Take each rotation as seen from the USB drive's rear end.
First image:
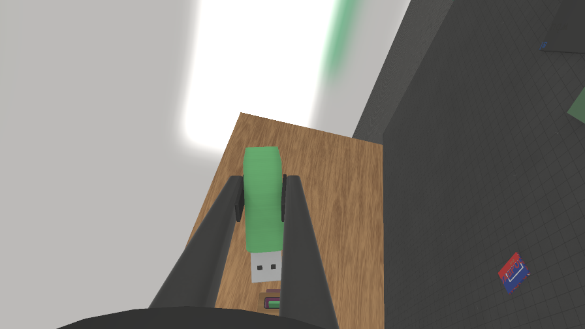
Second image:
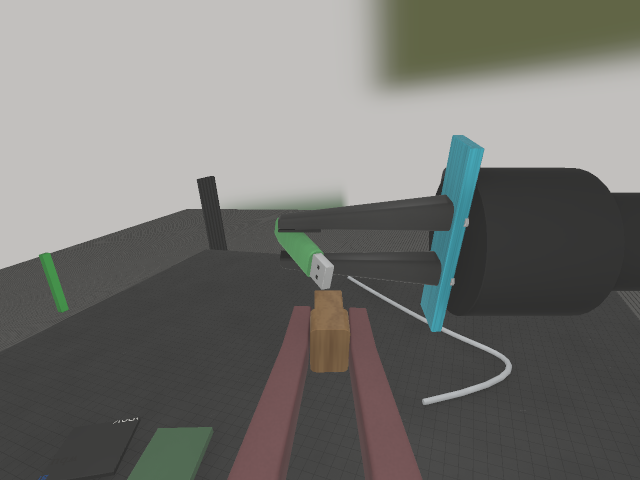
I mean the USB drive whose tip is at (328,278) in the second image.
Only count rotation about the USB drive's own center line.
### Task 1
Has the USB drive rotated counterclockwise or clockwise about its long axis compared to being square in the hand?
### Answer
counterclockwise
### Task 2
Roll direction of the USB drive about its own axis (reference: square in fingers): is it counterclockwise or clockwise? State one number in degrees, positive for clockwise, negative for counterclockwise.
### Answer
-9
